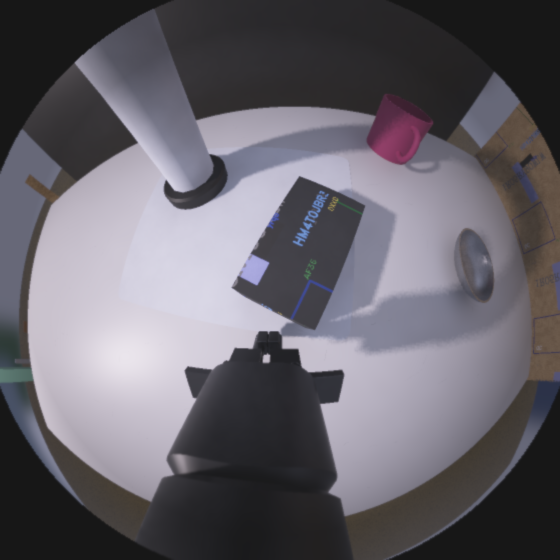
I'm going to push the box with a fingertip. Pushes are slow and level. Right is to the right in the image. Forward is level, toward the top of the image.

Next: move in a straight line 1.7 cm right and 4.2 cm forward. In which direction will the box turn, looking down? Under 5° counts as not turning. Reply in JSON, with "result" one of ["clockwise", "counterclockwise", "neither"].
{"result": "neither"}
